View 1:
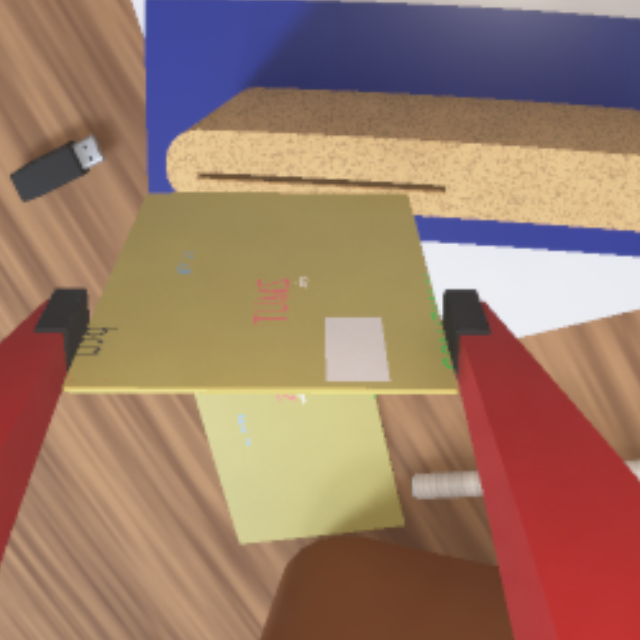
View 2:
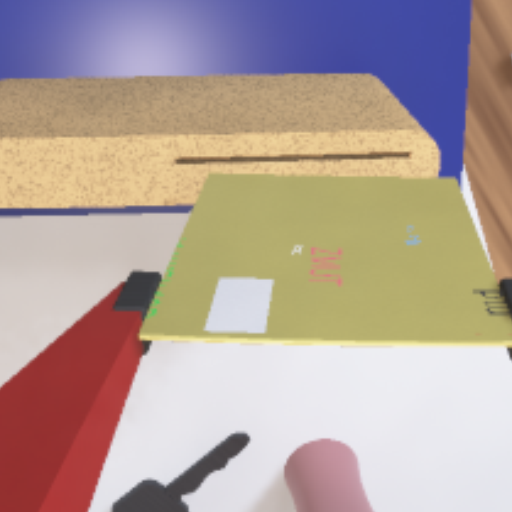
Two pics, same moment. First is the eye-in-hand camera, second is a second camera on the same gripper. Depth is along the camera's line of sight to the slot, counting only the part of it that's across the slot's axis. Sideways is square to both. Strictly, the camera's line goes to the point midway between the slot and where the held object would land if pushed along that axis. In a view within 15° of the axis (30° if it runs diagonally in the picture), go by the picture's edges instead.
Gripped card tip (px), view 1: (277, 194)
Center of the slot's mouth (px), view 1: (319, 181)
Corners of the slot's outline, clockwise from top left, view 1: (202, 172), (440, 185), (440, 191), (202, 178)
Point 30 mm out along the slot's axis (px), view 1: (293, 219)
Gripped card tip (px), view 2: (332, 177)
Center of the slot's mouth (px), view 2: (294, 159)
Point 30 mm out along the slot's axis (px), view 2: (313, 204)
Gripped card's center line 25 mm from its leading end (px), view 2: (331, 212)
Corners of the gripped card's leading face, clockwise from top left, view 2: (215, 172), (449, 177), (449, 181), (215, 176)
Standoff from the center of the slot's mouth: 13.2 mm
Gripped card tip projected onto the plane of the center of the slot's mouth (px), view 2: (322, 159)
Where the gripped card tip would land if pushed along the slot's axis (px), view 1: (289, 179)

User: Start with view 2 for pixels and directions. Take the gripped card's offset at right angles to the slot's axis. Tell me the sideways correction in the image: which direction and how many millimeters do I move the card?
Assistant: Left, 5.9 mm

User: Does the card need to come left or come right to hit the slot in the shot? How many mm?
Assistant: Left, 5.9 mm

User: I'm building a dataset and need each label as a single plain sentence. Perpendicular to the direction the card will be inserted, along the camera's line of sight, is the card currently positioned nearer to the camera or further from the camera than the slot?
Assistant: It is positioned further from the camera.

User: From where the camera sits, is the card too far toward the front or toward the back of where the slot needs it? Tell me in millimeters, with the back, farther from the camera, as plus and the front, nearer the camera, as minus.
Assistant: +3.0 mm

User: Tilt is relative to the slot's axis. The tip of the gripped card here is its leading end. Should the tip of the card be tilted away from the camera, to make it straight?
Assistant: No

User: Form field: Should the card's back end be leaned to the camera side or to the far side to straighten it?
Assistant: The back end should be leaned 6.9° to the far side.
